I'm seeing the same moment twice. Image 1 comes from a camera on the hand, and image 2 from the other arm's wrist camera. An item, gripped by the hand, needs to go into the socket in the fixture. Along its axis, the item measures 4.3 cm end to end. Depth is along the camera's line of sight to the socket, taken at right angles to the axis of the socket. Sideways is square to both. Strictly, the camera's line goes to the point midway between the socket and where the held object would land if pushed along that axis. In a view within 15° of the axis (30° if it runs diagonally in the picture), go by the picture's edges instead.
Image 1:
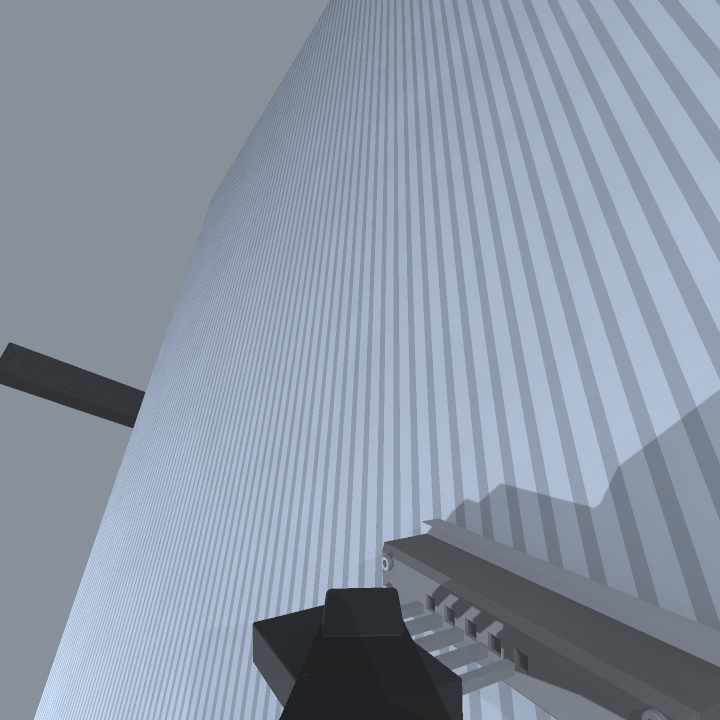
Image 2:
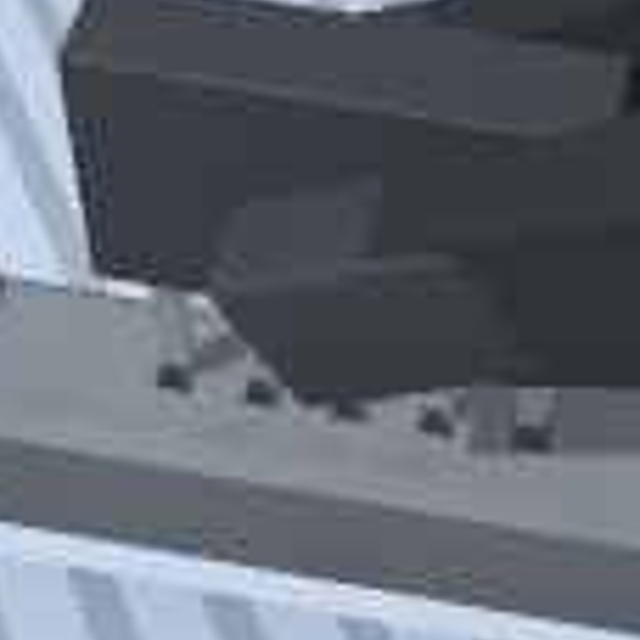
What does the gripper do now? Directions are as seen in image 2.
It's lined up and straight, so slide it straight in.
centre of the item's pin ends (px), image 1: [460, 633]
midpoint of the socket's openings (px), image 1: [470, 629]
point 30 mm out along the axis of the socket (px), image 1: [356, 665]
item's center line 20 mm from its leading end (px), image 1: [386, 657]
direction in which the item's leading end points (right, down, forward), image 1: [0.88, -0.02, 0.48]
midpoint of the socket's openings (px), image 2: [351, 401]
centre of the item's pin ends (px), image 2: [353, 383]
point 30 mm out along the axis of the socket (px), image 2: [345, 190]
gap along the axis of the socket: 3.1 mm
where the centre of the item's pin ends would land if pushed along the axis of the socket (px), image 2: [354, 403]
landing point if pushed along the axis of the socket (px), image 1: [471, 630]
